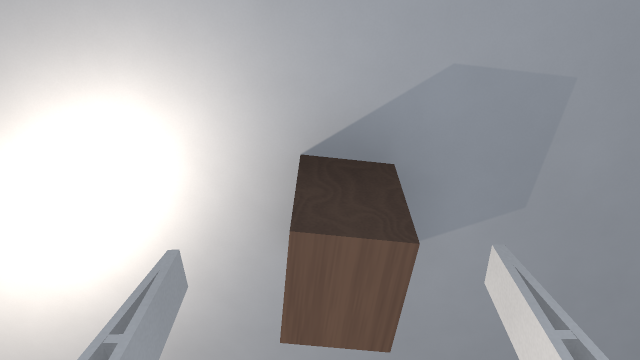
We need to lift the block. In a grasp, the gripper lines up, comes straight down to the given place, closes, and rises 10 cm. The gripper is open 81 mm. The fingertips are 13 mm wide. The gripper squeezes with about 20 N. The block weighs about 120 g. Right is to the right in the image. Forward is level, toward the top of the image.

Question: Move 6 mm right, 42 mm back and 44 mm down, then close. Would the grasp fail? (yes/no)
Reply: no

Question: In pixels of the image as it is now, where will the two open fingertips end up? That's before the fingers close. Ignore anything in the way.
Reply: (247, 278) and (446, 276)
